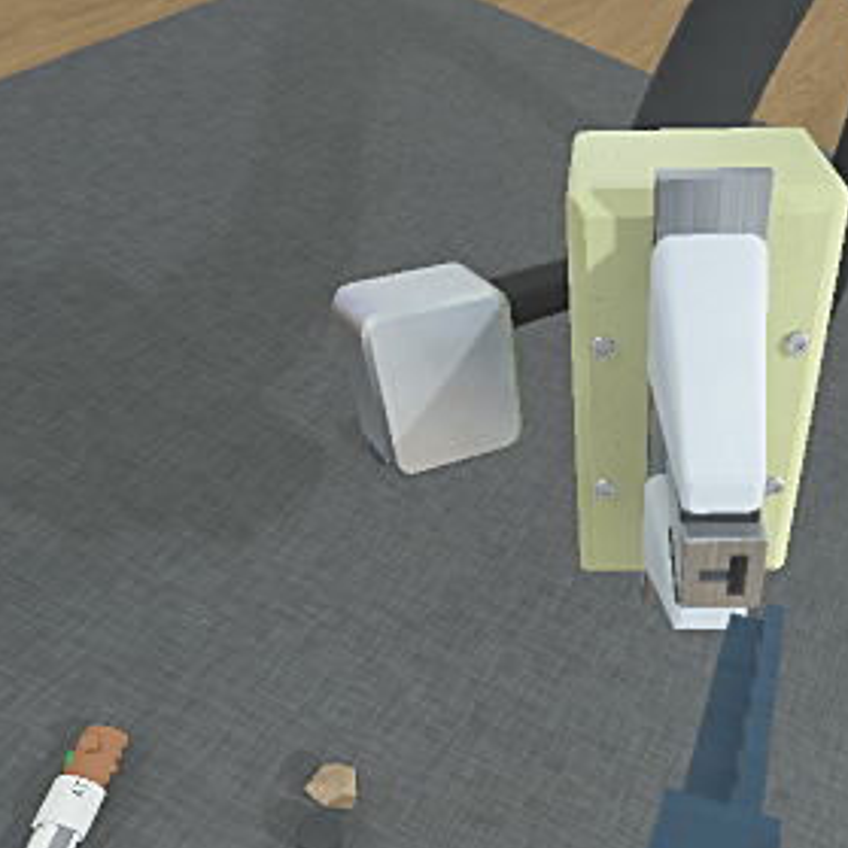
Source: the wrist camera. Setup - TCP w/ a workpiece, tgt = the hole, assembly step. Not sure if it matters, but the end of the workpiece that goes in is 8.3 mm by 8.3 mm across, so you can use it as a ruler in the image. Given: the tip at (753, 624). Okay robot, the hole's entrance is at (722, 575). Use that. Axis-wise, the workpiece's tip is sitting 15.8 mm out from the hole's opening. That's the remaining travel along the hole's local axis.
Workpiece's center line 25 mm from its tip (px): (740, 692)
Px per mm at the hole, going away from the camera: 4.6
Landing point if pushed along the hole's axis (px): (742, 569)
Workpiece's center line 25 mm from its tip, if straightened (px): (776, 733)
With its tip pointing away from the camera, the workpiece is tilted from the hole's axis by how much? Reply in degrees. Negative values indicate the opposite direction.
18
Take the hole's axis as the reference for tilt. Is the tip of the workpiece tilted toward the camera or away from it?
away
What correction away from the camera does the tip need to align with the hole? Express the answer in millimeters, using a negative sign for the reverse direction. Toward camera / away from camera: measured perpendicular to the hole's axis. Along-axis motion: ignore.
0.3
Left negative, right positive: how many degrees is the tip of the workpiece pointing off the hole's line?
9°
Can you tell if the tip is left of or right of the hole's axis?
Right
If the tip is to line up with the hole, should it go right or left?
Left
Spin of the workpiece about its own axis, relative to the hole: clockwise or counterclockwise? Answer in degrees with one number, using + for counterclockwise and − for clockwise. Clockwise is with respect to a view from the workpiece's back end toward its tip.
-9
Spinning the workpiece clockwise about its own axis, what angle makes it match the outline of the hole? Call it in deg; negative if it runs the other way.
-9
